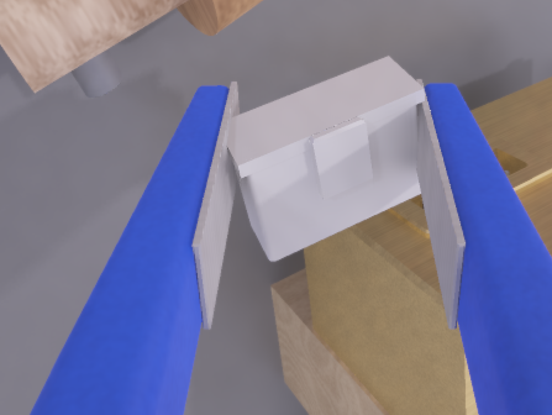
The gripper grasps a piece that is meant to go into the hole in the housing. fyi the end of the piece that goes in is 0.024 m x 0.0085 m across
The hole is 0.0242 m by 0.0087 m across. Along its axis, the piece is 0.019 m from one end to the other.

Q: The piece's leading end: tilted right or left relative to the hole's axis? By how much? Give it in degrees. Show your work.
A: Leading end at x=337, y=207
10 mm back along its center line: x=328, y=155
If it were straight, that would be at x=331, y=146
The difference has a component of 2.1 px left
At about 7.33 px/mm, that's 2.1 / 7.33 = 0.3 mm
Its tail end leans asin(0.3 / 10) = 2° that way, so its leading end points right
Final answer: right, 2°
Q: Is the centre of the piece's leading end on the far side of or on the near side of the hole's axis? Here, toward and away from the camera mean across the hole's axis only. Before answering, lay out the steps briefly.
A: Leading end at x=337, y=207, hole at x=465, y=178
Gap along the axis ≈ 13.2 mm
Pushed straight in, it lands at x=344, y=282
Its miss has a component of 101.7 px to the near side
Scale that way ≈ 3.68 px/mm
Offset = 101.7 / 3.68 = 27.6 mm
Final answer: near side
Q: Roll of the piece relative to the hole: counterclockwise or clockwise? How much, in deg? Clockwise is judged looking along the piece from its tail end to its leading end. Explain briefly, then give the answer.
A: Across its leading end, its midline runs from x=259, y=243 to x=410, y=174
Matched to the hole, that would run from x=265, y=251 to x=402, y=167
So it's rolled about 9° clockwise
Final answer: clockwise, 9°
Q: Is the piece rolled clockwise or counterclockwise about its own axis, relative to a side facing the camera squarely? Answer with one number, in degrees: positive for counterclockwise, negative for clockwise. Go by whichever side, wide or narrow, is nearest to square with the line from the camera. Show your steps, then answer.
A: Across its leading end, its midline runs from x=259, y=243 to x=410, y=174
Square to the camera, that would run from x=254, y=222 to x=420, y=193
So it's rolled about 19° counterclockwise
Final answer: 19
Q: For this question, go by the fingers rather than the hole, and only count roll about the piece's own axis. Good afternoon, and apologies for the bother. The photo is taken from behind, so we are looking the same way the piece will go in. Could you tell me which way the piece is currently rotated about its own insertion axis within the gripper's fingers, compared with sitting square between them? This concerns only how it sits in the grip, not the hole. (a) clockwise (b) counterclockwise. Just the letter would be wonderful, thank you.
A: b
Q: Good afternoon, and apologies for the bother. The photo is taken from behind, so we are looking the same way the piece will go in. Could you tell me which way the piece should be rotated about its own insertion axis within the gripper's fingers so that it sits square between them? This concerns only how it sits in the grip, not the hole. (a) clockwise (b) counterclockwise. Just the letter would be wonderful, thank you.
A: a
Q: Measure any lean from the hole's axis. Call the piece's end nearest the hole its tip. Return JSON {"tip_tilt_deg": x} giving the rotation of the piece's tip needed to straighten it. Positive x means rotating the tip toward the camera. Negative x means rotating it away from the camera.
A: {"tip_tilt_deg": 13}
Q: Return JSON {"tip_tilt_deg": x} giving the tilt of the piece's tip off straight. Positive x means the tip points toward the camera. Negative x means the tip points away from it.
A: {"tip_tilt_deg": -13}
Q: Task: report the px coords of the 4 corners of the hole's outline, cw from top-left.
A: x=398, y=192, x=495, y=147, x=530, y=164, x=430, y=214
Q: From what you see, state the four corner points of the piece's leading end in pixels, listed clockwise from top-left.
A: x=249, y=222, x=395, y=158, x=425, y=192, x=271, y=264
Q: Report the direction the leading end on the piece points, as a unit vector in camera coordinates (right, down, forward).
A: [0.15, 0.83, 0.54]
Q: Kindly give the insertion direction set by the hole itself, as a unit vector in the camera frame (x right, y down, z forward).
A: [0.10, 0.93, 0.35]
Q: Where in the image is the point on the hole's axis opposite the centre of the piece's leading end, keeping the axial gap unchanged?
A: x=464, y=113
